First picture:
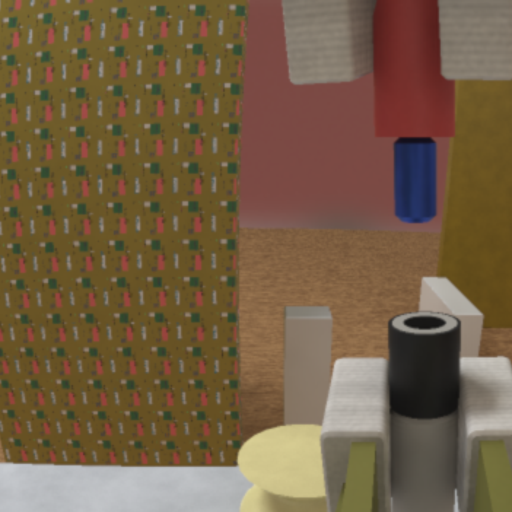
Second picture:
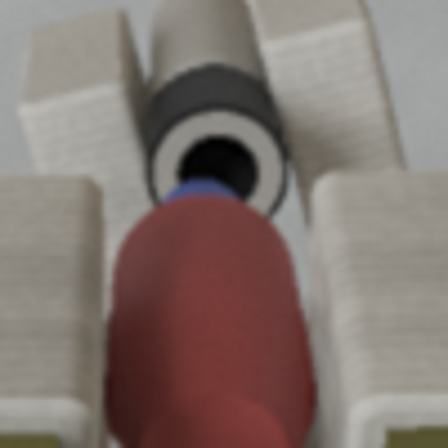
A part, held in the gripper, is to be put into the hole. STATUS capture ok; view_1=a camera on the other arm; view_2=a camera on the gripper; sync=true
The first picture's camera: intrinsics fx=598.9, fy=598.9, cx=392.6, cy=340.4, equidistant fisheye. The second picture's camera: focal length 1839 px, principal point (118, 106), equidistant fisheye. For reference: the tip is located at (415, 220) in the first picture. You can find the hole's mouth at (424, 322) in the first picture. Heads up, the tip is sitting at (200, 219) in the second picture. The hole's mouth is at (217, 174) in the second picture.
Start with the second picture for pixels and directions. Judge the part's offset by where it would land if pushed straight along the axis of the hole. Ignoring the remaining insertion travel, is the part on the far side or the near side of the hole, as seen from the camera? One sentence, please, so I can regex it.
It is on the near side.
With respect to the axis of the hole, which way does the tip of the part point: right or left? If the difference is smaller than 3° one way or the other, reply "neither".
neither
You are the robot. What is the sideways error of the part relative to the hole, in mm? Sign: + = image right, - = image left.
-1.4 mm
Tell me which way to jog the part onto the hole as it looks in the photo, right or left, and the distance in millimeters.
Right, 1.4 millimeters
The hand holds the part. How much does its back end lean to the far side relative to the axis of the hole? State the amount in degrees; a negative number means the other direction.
0
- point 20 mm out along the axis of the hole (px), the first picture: (424, 172)
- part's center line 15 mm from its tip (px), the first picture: (414, 105)
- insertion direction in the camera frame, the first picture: [0.01, 0.94, 0.35]
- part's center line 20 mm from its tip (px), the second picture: (207, 343)
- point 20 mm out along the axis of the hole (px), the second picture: (227, 274)
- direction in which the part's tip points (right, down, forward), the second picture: [0.02, -0.25, 0.97]
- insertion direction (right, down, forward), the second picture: [0.02, -0.25, 0.97]
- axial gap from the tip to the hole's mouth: 13.5 mm
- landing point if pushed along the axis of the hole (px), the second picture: (196, 157)
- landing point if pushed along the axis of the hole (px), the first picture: (416, 319)
